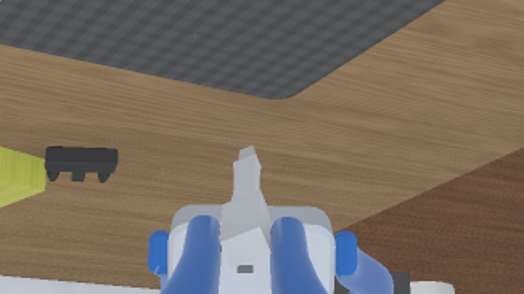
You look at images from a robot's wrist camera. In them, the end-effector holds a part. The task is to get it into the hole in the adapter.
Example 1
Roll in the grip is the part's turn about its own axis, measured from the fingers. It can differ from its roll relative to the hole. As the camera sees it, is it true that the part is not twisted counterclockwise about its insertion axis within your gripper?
No
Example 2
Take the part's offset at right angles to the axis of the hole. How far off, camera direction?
30.3 mm too close to the camera.
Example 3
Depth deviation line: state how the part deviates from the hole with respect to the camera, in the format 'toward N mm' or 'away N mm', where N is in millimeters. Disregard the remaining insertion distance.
toward 30.3 mm
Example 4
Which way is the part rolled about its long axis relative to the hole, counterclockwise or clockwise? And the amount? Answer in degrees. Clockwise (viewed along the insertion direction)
Unclear from this view: probably between 14 degrees counterclockwise and 41 degrees counterclockwise. A closer look or another angle would help.
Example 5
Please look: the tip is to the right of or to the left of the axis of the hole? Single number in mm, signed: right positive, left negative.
0.5
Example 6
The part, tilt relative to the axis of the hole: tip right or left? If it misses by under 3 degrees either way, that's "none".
none
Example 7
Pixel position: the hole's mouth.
x=245, y=269
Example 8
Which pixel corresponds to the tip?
x=247, y=150
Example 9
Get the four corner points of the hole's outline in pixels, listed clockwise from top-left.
x=237, y=264, x=253, y=265, x=253, y=273, x=236, y=272
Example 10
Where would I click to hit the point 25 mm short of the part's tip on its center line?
x=246, y=178
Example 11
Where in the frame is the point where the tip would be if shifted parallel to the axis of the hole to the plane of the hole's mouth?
x=247, y=149
